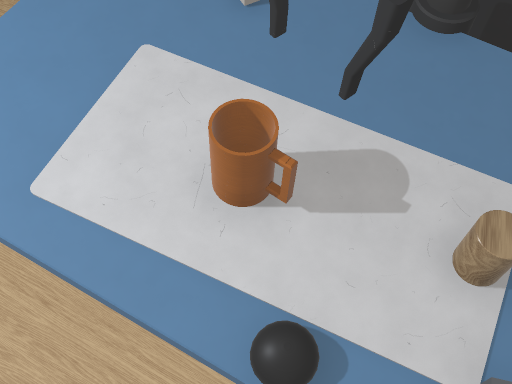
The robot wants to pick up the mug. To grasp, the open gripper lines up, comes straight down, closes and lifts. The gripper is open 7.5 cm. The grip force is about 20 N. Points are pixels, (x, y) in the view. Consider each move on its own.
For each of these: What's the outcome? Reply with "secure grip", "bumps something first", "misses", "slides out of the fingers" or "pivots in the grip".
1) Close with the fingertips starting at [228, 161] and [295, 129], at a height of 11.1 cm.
misses
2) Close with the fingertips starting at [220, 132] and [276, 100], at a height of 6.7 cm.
bumps something first
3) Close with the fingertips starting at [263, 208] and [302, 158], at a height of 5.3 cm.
secure grip
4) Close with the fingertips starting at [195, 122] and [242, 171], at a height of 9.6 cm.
slides out of the fingers
